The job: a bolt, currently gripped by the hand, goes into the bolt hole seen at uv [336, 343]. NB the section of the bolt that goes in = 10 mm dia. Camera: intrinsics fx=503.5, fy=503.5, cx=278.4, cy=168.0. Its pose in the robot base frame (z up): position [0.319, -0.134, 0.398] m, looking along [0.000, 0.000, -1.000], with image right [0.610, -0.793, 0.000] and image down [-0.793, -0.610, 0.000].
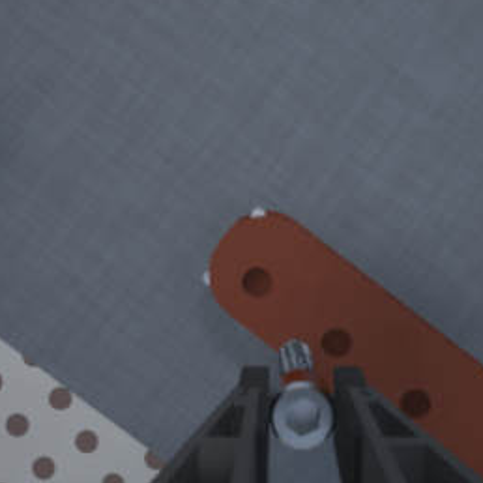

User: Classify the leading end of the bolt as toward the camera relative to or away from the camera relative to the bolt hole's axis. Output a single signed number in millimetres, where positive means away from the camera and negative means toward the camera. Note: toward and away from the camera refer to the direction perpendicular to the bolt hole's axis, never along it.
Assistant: -6
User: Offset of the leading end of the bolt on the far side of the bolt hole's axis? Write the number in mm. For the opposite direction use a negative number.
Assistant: -6
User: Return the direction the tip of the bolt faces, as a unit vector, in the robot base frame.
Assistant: [-0.03, -0.01, -1.00]
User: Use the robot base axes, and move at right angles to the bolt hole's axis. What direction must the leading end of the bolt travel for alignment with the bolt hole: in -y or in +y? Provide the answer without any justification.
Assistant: -y
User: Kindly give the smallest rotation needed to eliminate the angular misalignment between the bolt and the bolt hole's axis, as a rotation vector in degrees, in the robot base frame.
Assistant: [0, -2, 0]
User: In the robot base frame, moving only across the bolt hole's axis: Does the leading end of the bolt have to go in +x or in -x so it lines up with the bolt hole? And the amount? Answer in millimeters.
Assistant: +x, 7 mm
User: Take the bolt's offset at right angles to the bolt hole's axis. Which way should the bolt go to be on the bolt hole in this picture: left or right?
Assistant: right
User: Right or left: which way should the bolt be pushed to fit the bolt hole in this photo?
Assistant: It should be pushed to the right.
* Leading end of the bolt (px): [294, 355]
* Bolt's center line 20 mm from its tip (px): [298, 380]
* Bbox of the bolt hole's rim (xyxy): [320, 328, 351, 359]
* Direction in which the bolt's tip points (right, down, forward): [-0.01, 0.03, 1.00]
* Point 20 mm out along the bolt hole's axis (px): [343, 365]
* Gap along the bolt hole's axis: 20 mm
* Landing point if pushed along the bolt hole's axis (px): [293, 333]
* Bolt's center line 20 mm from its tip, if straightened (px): [297, 382]
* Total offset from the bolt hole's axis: 16 mm
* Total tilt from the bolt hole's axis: 1.8°
